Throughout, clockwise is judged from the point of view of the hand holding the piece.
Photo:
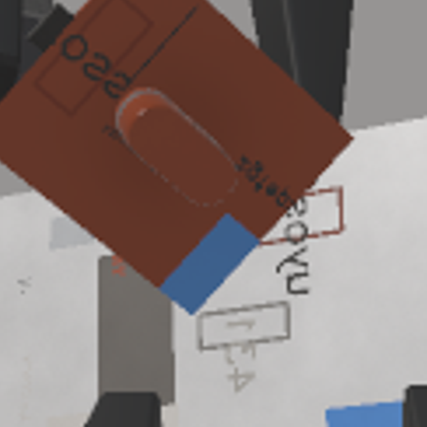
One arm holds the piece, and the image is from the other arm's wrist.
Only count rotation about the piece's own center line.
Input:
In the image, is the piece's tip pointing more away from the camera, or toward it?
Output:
Toward
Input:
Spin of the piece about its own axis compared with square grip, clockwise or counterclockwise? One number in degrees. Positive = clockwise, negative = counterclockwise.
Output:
-27
